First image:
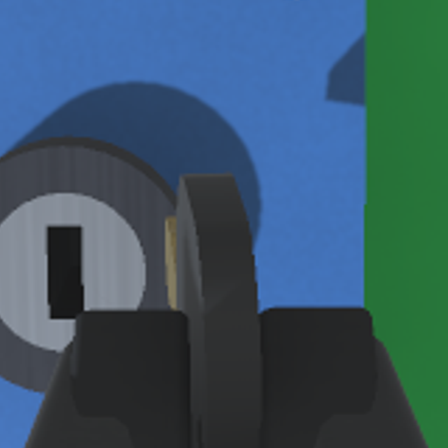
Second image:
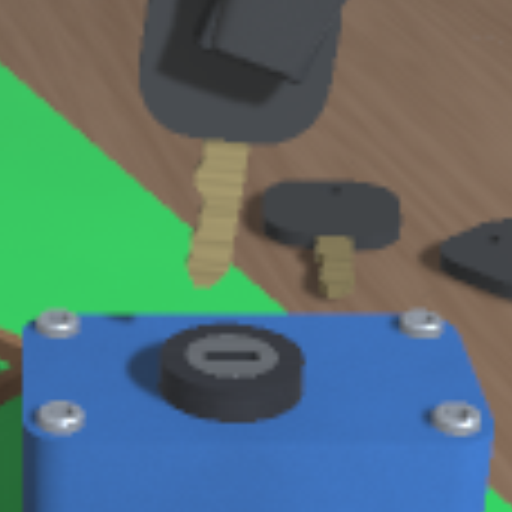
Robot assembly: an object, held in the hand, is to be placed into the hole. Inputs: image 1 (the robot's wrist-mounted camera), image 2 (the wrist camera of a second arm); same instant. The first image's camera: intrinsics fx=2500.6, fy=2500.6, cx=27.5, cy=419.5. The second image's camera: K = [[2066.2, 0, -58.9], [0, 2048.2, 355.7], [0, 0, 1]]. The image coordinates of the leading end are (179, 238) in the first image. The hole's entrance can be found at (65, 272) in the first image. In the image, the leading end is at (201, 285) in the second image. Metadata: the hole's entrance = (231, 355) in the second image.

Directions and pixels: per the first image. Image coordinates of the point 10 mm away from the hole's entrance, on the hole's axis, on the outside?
(54, 297)

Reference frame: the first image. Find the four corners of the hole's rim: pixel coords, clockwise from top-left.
(46, 225), (81, 225), (84, 319), (48, 319)

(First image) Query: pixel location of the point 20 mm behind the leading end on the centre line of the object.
(198, 319)

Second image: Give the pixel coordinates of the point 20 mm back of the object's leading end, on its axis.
(221, 156)

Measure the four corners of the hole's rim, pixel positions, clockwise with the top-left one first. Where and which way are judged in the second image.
(203, 351), (257, 351), (259, 360), (205, 360)

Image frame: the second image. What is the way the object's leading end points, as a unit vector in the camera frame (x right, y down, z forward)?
[-0.10, 0.92, 0.38]

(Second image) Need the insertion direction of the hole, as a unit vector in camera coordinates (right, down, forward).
[0.02, 0.88, 0.47]

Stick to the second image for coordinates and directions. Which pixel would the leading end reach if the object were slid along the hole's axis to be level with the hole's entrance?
(199, 325)

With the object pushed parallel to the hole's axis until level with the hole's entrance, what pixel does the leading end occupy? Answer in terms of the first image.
(182, 223)

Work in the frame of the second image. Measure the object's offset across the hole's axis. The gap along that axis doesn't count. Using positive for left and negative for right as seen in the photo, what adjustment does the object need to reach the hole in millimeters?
-5.0 mm

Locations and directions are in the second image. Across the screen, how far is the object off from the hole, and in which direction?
5.0 mm to the left

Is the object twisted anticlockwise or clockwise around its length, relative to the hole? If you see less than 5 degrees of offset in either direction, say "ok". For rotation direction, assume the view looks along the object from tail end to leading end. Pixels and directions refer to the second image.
ok

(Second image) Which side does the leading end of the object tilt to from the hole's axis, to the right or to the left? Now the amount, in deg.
Left, 6 degrees

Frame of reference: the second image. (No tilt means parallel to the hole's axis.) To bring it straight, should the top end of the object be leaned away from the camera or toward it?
Lean it 7 degrees toward the camera.

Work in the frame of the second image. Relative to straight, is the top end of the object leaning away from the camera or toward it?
It leans 7 degrees away from the camera.

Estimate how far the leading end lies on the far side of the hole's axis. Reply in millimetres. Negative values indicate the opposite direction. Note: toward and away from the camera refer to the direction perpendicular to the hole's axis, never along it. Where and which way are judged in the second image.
9.2

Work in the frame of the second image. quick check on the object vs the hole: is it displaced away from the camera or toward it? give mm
away from the camera, 9.2 mm
